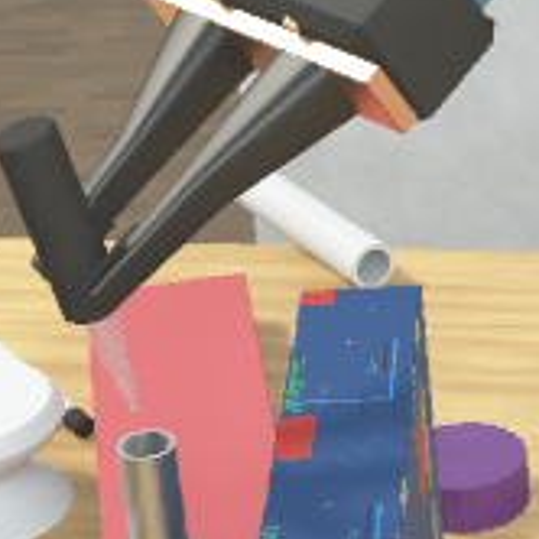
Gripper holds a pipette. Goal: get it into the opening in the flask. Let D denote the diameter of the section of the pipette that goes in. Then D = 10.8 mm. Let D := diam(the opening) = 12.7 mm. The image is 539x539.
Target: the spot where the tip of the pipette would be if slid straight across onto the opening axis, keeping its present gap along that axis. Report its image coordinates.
[141, 410]
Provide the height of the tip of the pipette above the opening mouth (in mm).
10.1 mm
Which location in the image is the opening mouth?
[146, 444]
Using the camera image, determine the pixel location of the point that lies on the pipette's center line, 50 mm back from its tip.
[69, 246]
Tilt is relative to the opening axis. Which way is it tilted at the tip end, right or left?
right
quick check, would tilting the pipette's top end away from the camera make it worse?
no
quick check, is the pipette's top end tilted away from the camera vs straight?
no
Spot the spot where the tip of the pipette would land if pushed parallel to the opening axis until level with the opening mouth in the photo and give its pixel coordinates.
[140, 441]
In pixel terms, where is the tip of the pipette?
[135, 407]
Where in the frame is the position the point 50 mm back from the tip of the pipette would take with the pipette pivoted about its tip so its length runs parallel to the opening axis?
[111, 233]
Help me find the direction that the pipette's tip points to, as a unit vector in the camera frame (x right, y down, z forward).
[0.28, 0.85, 0.44]
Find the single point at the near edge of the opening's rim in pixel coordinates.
[147, 456]
